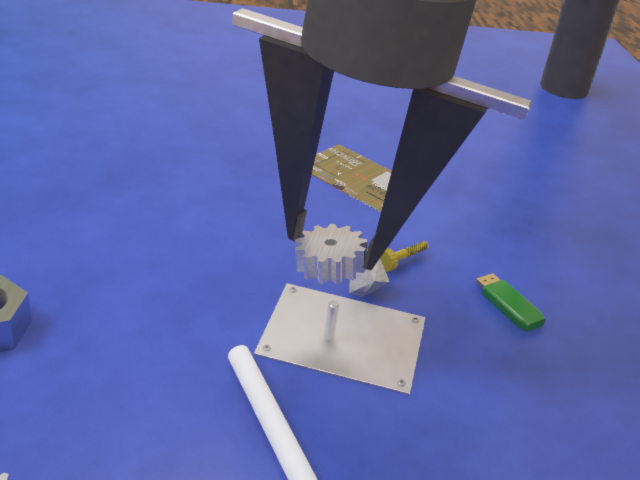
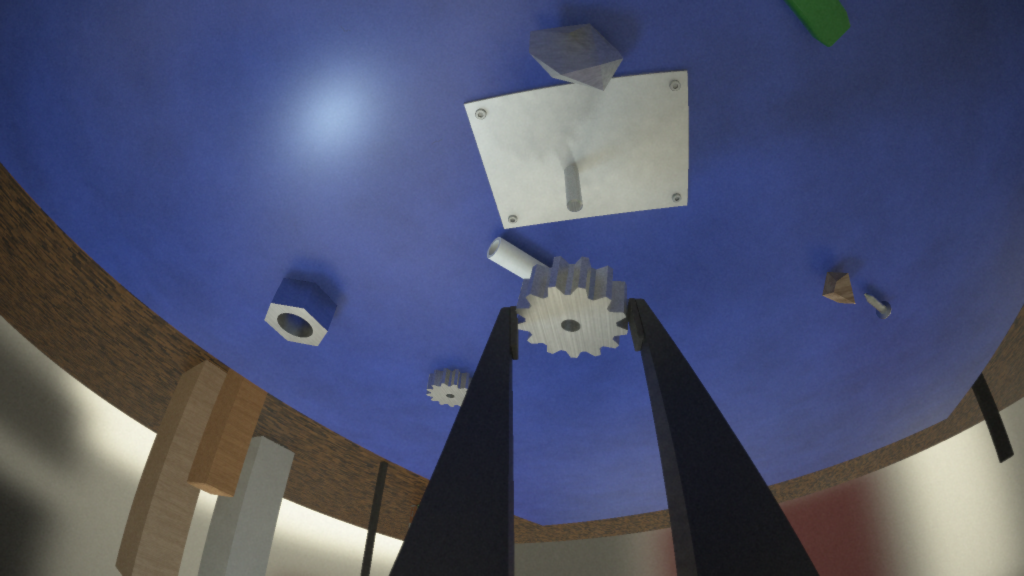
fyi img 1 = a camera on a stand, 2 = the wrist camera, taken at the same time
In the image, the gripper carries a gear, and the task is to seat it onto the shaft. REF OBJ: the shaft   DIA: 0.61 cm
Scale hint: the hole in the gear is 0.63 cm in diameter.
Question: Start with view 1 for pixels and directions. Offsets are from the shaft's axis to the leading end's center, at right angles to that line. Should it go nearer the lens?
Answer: No
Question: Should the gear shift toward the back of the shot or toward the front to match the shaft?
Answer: Toward the back
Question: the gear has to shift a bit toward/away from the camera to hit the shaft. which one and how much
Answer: away, 10.6 mm
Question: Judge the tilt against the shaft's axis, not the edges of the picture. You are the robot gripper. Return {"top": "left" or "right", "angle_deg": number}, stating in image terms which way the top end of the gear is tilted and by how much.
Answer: {"top": "left", "angle_deg": 8.2}
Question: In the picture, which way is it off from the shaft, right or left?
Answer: left
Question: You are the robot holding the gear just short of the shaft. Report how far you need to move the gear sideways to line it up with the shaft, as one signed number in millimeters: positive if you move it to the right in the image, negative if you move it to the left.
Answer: +4.6 mm
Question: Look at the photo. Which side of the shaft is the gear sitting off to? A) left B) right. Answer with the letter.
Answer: A
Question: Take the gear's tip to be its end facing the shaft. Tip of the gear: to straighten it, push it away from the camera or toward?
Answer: Away
